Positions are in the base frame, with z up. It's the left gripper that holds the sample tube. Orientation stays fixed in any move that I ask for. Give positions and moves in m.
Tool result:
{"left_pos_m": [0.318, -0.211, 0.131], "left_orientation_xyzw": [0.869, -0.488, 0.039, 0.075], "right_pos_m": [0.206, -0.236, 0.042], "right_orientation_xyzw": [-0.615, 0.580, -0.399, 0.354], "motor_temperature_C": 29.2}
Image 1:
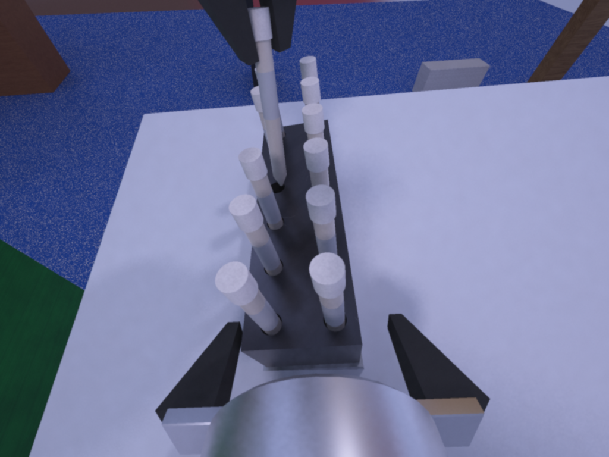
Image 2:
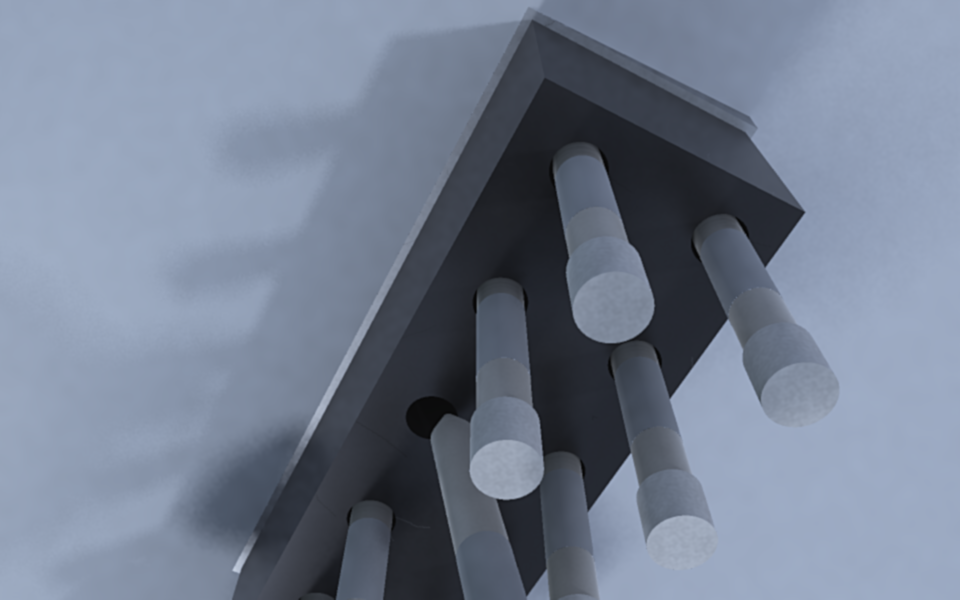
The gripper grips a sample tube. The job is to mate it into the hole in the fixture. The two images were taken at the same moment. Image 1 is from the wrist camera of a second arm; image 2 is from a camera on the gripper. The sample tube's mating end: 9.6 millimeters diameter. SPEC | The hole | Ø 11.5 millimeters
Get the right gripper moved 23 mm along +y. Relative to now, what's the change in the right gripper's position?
[0.000, 0.023, 0.000]
